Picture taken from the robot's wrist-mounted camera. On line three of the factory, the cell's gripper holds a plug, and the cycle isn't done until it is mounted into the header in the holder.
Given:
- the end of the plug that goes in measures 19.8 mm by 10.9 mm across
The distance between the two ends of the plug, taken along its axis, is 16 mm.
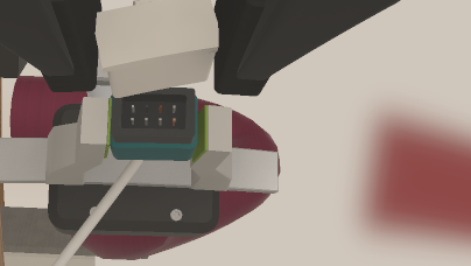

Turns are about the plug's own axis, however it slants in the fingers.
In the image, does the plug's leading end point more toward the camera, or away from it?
away

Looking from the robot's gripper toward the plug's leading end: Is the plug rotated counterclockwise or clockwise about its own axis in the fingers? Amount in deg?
counterclockwise, 14°

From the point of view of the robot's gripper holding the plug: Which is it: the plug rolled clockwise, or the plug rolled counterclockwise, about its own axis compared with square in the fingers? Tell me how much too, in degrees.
counterclockwise, 14°

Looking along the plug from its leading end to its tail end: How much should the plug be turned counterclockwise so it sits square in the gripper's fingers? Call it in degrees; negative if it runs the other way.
14
